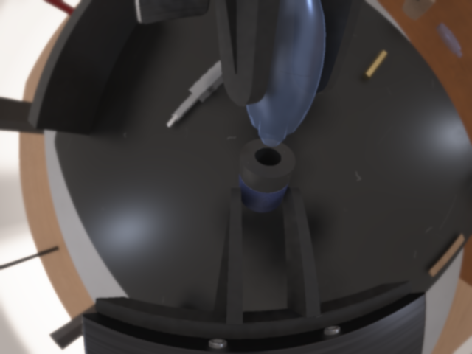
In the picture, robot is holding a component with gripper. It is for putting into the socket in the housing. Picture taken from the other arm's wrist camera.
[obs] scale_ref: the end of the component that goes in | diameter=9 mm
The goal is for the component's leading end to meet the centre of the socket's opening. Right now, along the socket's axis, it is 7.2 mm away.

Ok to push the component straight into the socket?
Yes. It's lined up and straight, so guide it straight in.
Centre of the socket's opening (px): [268, 156]
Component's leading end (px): [270, 141]
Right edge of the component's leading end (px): [279, 142]
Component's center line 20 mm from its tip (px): [279, 86]
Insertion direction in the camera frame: [0.00, 0.64, 0.77]
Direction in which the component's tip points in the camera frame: [0.00, 0.64, 0.77]
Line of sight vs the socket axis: 47.1 degrees
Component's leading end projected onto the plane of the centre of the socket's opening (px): [268, 156]
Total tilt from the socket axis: 0.0 degrees
